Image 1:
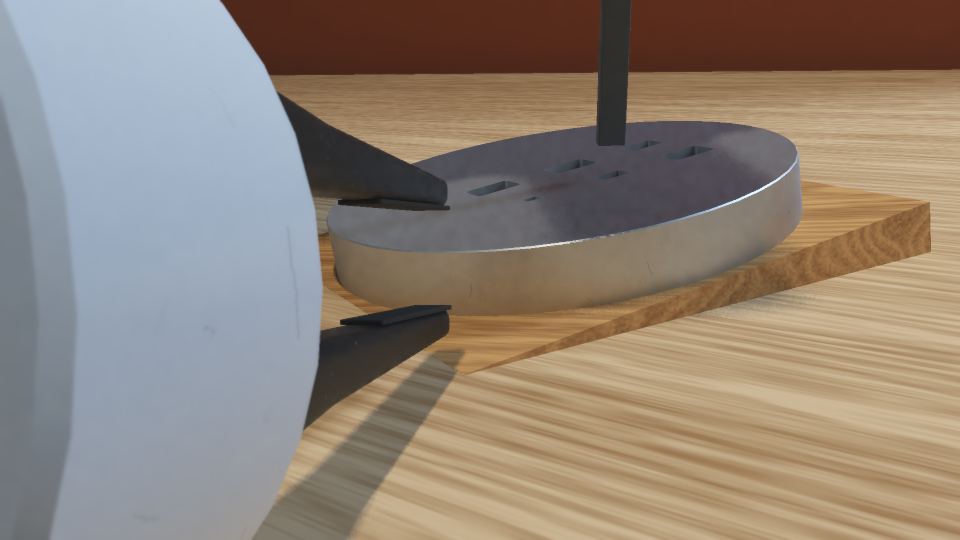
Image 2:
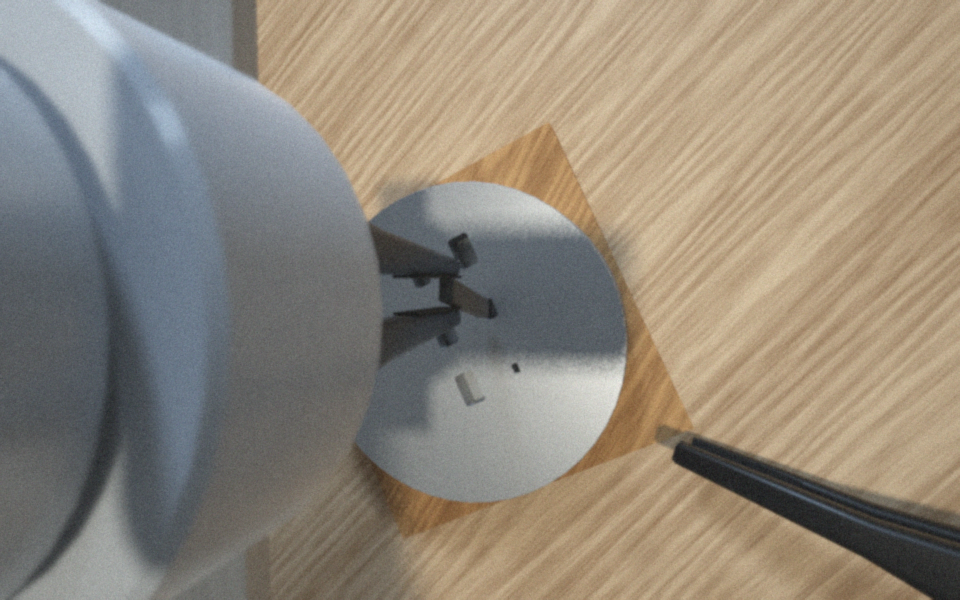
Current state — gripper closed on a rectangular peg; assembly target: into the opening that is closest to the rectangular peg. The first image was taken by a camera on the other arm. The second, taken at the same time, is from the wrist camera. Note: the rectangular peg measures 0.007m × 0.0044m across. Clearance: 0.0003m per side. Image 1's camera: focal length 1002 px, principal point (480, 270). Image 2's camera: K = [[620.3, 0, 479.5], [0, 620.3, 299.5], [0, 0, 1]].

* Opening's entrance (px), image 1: (612, 174)
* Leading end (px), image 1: (610, 143)
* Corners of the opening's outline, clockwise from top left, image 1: (594, 177), (618, 170), (629, 172), (605, 179)
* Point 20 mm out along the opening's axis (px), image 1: (602, 99)
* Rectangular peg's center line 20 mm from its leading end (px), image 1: (613, 66)
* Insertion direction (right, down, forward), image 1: [0.16, 0.94, 0.31]
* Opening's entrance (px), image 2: (489, 309)
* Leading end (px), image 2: (482, 308)
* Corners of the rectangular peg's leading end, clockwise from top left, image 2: (477, 299), (488, 299), (488, 317), (476, 317)
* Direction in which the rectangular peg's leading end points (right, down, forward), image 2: [0.20, 0.11, 0.97]
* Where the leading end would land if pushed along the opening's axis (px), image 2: (488, 307)
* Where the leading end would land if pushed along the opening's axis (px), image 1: (614, 174)
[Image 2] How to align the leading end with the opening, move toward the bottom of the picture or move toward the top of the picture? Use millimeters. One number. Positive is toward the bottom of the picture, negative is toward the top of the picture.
1
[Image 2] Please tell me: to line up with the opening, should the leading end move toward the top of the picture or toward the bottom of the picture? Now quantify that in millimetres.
1 mm down
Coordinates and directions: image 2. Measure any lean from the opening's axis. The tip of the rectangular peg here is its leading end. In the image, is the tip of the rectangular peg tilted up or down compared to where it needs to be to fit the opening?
down
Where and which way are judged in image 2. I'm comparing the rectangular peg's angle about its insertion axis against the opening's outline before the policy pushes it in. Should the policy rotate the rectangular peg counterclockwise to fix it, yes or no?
Yes.
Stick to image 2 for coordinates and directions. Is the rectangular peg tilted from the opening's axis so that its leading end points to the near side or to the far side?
Far side
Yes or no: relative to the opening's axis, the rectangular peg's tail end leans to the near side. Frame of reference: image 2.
Yes
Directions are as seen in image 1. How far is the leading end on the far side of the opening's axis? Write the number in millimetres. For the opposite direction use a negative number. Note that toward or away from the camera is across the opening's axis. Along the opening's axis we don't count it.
0
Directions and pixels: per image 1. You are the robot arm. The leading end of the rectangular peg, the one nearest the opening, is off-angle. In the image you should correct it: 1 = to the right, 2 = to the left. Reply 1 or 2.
1
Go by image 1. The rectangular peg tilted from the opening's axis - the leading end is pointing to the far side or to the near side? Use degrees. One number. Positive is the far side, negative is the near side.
3
